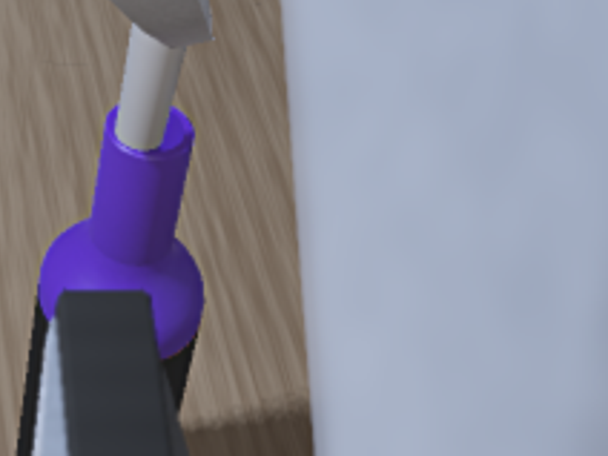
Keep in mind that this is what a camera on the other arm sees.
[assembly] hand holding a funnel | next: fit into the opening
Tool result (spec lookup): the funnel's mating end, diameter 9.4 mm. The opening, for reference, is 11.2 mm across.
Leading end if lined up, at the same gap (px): [154, 103]
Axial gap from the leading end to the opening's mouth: 5 mm
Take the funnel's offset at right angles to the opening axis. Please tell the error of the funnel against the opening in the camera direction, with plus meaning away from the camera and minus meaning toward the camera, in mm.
-8 mm
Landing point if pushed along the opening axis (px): [134, 157]
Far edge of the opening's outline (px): [154, 104]
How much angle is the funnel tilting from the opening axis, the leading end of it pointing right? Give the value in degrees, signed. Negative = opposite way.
-1.4
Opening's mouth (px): [150, 127]
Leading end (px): [138, 133]
